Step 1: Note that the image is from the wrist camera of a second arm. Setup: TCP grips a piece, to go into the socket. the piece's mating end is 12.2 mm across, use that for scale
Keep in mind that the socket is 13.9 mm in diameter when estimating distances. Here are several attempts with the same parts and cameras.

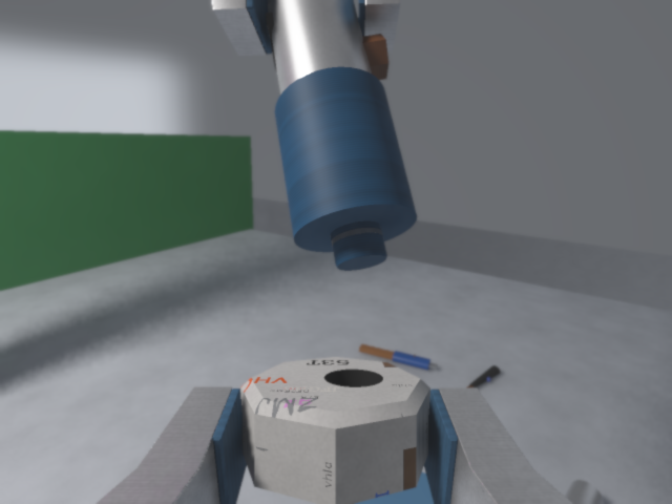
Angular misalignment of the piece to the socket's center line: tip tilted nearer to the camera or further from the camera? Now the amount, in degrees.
16° nearer
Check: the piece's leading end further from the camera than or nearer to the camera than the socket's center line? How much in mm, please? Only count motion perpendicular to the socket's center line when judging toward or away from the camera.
1.4 mm nearer
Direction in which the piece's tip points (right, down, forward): [0.17, 0.94, -0.29]
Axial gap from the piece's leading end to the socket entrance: 26.7 mm

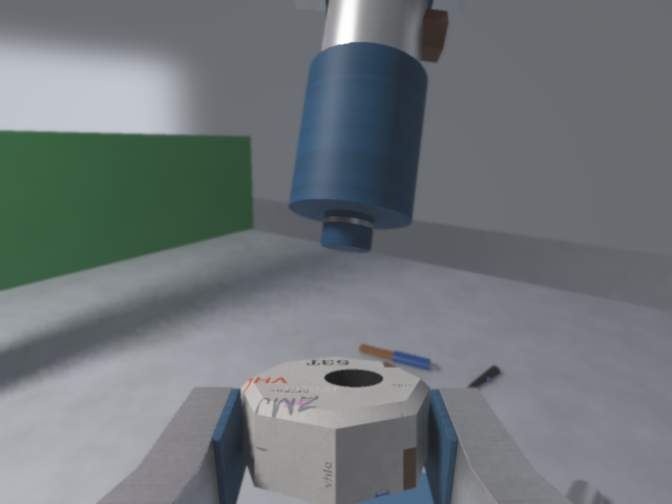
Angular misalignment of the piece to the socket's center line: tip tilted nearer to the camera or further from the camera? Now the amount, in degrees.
6° nearer
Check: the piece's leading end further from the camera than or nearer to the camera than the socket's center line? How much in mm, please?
0.8 mm further
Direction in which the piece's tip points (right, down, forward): [-0.13, 0.98, -0.11]
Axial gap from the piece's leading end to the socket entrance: 30.2 mm
